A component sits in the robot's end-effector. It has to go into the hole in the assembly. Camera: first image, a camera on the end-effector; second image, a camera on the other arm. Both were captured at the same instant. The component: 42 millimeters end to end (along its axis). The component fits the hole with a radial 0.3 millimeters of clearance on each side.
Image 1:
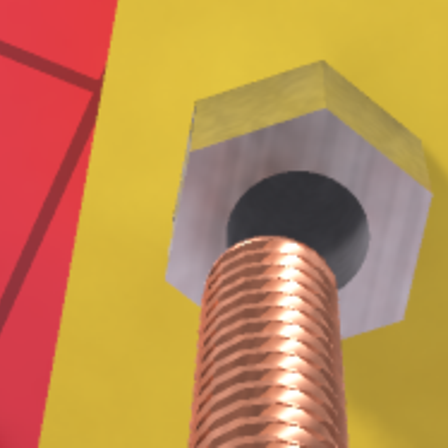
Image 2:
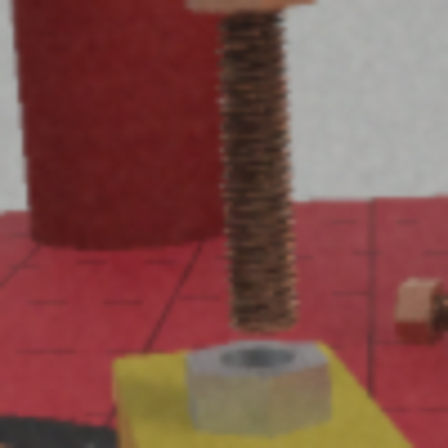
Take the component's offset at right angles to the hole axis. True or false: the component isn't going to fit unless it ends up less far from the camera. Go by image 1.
True

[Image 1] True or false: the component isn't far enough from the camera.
False

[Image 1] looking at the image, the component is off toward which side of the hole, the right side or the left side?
the left side
